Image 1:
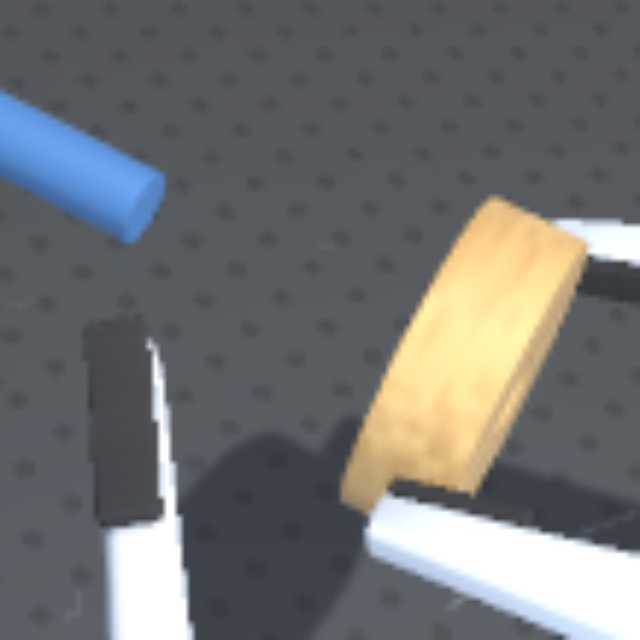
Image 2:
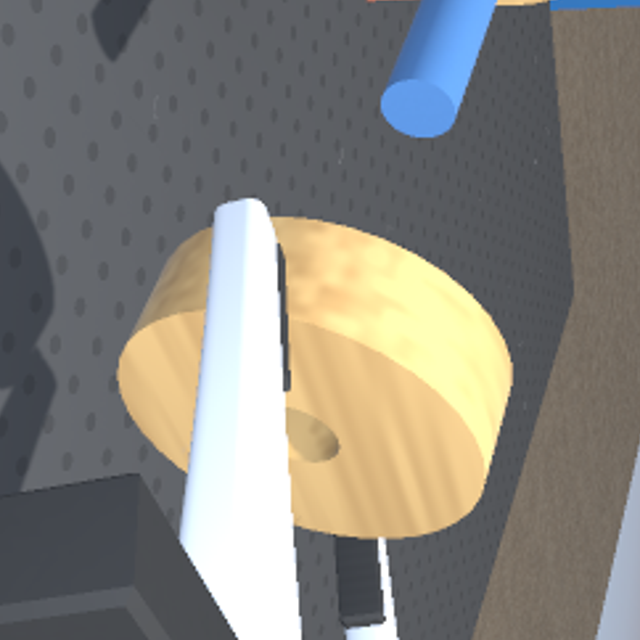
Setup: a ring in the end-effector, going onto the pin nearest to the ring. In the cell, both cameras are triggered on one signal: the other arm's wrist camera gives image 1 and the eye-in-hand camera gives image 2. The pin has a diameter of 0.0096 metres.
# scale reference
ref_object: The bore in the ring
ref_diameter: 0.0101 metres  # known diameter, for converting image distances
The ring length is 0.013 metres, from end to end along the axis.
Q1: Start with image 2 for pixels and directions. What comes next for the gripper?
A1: It's lined up and straight, so slide it straight on.
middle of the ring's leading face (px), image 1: (420, 350)
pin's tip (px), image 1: (145, 208)
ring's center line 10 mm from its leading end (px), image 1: (494, 387)
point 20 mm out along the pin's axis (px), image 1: (285, 280)
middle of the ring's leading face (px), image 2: (328, 342)
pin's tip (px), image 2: (417, 109)
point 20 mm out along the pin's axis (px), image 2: (375, 221)
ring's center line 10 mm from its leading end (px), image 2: (301, 414)
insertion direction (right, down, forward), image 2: [0.36, -0.77, 0.52]
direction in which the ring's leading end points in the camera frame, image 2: [0.36, -0.77, 0.52]
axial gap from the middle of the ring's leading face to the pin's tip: 38.8 mm
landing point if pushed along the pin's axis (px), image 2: (417, 110)
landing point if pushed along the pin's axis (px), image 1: (145, 208)
